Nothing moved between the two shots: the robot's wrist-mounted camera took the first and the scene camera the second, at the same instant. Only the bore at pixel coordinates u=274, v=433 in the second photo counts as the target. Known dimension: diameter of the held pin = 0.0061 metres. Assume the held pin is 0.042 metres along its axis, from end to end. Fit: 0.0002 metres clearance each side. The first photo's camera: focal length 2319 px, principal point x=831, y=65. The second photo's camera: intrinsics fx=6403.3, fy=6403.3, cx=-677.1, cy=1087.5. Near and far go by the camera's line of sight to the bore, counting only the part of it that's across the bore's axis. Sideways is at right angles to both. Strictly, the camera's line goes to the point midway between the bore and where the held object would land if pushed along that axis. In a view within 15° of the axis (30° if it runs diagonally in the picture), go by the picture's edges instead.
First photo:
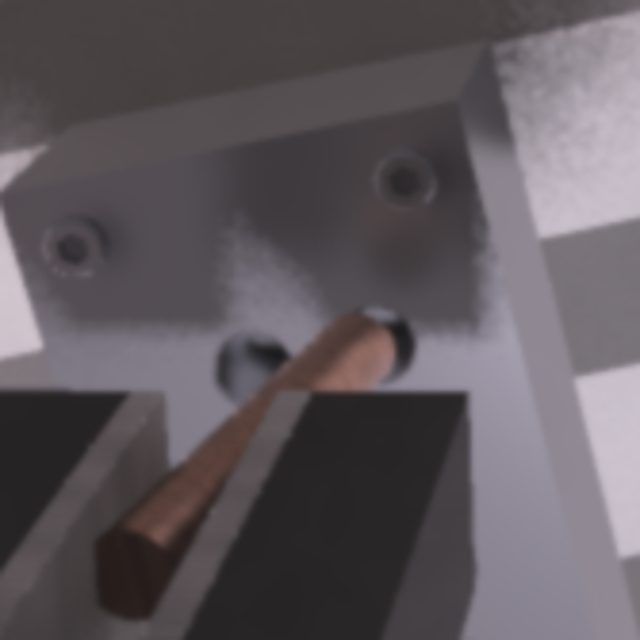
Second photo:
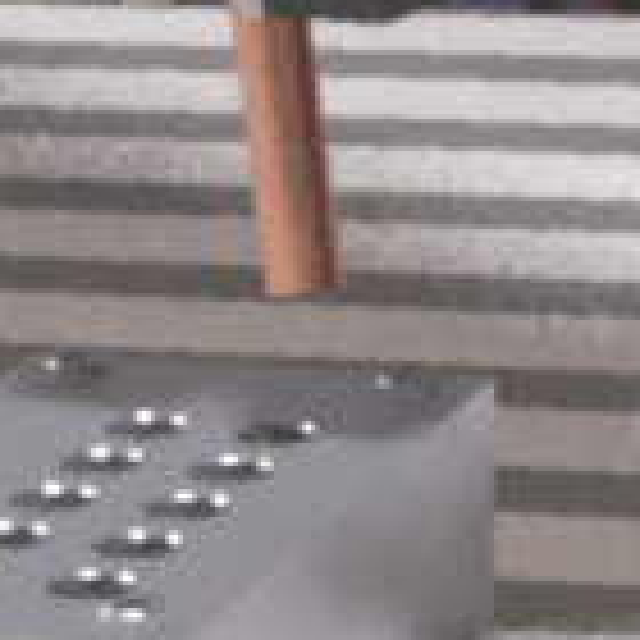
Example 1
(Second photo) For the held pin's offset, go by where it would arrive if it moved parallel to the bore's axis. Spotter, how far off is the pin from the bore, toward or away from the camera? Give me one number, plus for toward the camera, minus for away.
-3.1 mm
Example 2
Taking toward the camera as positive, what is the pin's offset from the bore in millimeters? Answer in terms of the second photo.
-3.1 mm
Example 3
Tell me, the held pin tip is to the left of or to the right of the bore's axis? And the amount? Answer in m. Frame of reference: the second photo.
right, 0.0026 m
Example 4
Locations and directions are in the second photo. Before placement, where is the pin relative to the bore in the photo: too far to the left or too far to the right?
It's too far to the right.
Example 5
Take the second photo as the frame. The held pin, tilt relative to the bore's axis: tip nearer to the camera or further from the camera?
nearer
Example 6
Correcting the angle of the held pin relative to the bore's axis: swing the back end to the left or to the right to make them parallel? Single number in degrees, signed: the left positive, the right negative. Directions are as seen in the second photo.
-6.5
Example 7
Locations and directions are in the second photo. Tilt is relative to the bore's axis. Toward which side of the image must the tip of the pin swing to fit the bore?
Left
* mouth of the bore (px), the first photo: x=375, y=346
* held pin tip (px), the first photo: x=357, y=349
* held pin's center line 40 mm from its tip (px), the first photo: x=141, y=564
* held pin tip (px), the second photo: x=305, y=287
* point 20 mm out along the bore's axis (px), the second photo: x=270, y=183
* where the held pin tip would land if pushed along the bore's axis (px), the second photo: x=307, y=422
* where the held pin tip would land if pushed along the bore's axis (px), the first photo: x=381, y=301
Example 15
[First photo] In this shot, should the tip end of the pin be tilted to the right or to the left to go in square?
It should be tilted to the left.
